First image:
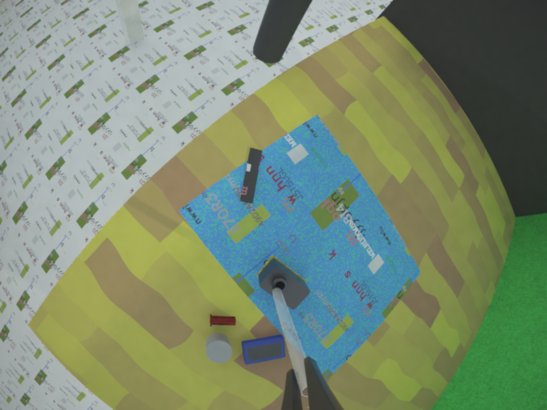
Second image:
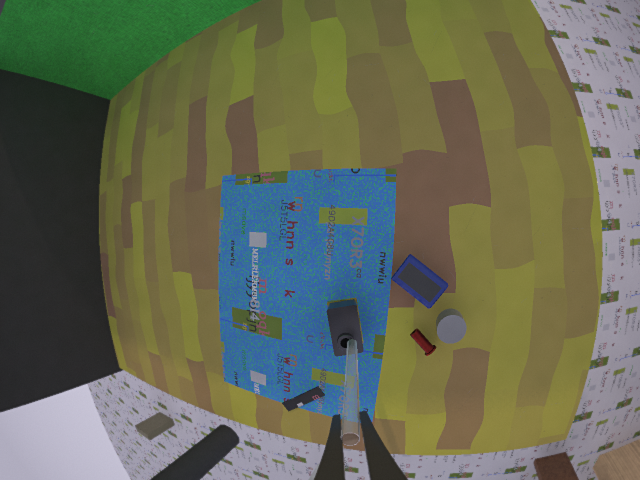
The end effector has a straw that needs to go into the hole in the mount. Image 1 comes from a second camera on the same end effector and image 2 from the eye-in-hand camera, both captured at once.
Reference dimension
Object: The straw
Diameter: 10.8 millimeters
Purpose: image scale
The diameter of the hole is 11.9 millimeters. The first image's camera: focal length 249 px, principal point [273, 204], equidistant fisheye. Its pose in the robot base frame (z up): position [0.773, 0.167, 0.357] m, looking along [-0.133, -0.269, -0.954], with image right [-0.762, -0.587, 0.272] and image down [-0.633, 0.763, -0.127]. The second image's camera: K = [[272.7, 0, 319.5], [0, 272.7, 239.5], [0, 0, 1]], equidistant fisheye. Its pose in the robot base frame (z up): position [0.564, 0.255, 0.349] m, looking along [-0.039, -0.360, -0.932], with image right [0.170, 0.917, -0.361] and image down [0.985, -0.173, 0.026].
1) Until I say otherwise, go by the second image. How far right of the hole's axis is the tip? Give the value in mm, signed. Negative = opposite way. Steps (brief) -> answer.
Tip at [352, 343], hole at [345, 343]
Gap along the axis ≈ 5.2 mm
Pushed straight in, it lands at [351, 342]
Its miss has a component of 6.3 px right
Scale that way ≈ 0.91 px/mm
Offset = 6.3 / 0.91 = 6.9 mm
Answer: 6.9
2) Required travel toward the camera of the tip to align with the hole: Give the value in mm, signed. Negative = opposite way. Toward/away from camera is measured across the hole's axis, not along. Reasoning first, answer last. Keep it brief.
The second image: tip at [352, 343], hole at [345, 343]
The first image: tip at [276, 291], hole at [280, 285]
Let g be the gap along the axis, d the offset away from the second image's camera, and s the offset to the right in the second image
s ≈ 6.9 mm
In the second image it looks 0.6 mm out along the axis: 0.35 g + 0.94 d - 0.03 s = 0.6
In the first image it looks 5.8 mm out along the axis: 0.42 g - 0.81 d + 0.4 s = 5.8
Solving: g = 5.2 mm, d = -1.1 mm
Answer: -1.1
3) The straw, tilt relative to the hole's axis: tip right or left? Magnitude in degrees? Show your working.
Tip at [352, 343]
50 mm back along its center line: [351, 362]
If it were straight, that would be at [352, 362]
The difference has a component of 1.1 px left
At about 1.11 px/mm, that's 1.1 / 1.11 = 1.0 mm
Its back end leans asin(1.0 / 50) = 1° that way, so its tip points right
Answer: Right, 1°
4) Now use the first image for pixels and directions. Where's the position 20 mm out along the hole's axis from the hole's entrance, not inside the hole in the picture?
[282, 292]
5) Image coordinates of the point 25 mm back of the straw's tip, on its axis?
[279, 301]
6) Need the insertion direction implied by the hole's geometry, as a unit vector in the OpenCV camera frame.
[-0.10, -0.09, 0.99]
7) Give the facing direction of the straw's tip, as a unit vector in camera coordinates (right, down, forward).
[-0.11, -0.07, 0.99]
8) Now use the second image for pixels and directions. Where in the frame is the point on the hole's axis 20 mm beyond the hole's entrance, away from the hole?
[345, 349]
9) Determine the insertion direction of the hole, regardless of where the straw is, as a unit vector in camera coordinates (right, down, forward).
[0.09, 0.02, 1.00]
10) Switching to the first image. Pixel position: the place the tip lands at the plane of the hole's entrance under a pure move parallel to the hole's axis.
[276, 290]
